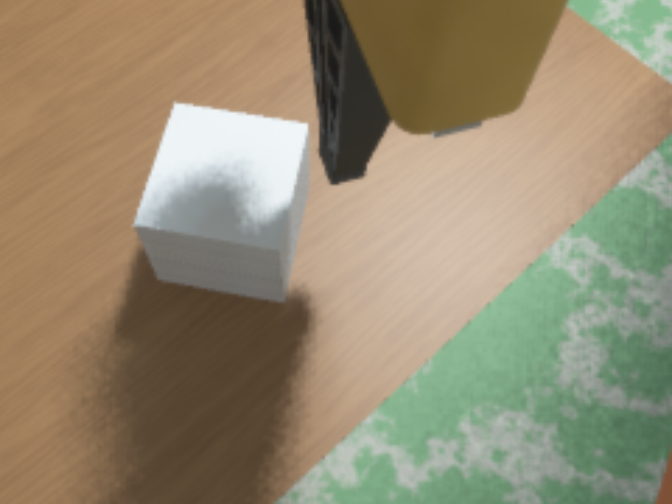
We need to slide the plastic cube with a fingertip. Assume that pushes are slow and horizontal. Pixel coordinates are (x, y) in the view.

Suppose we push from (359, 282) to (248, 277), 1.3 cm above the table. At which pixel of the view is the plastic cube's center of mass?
(230, 204)

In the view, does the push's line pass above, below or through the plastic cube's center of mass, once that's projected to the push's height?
Below it

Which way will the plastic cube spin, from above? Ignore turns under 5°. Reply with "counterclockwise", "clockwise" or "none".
clockwise
